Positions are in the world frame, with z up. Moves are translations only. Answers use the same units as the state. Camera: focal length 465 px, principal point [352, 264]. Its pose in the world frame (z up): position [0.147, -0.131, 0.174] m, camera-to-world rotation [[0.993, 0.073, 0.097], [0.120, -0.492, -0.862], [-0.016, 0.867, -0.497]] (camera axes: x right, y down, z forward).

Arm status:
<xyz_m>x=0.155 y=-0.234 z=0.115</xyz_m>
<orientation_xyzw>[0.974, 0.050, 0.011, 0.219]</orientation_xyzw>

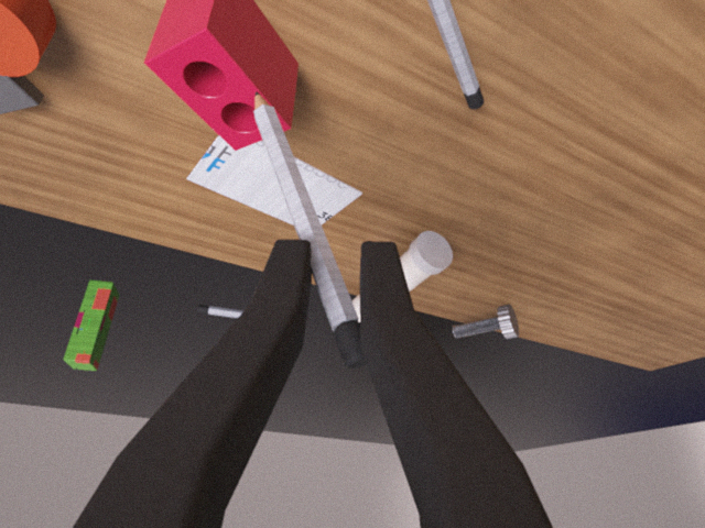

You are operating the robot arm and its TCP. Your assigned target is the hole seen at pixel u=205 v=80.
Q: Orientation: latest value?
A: [0.974, 0.050, 0.011, 0.219]

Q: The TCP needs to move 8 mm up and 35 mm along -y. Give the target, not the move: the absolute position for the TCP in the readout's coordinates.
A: x=0.155 y=-0.269 z=0.123

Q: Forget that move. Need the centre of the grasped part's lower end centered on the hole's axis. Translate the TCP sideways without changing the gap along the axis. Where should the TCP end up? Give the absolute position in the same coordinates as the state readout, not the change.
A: x=0.136 y=-0.240 z=0.115
